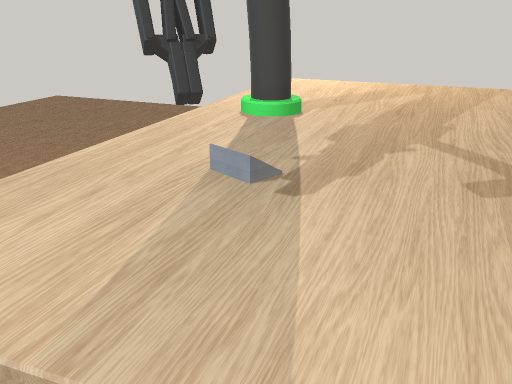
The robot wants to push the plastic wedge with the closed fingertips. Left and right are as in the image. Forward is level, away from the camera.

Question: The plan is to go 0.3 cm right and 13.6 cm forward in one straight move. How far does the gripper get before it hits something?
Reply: All the way
